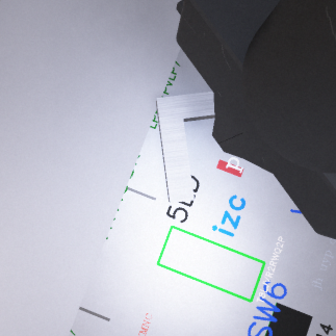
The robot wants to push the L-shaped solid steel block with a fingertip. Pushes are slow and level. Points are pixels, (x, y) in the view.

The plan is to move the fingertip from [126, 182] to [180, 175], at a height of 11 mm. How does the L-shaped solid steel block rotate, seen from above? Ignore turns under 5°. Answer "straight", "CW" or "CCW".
CCW
